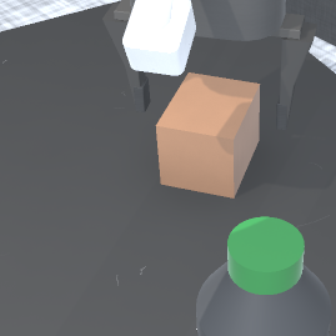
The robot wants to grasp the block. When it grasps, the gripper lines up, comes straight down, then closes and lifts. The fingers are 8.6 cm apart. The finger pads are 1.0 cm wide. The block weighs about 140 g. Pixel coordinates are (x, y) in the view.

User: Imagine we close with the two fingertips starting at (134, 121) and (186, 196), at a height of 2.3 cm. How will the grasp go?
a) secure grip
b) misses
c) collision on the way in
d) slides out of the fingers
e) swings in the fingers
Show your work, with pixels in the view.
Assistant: Way in: clear.
The fingers overlap it by 2.6 cm from their tips.
They meet a corner or a slope.
That's too steep for friction to hold.
Answer: d
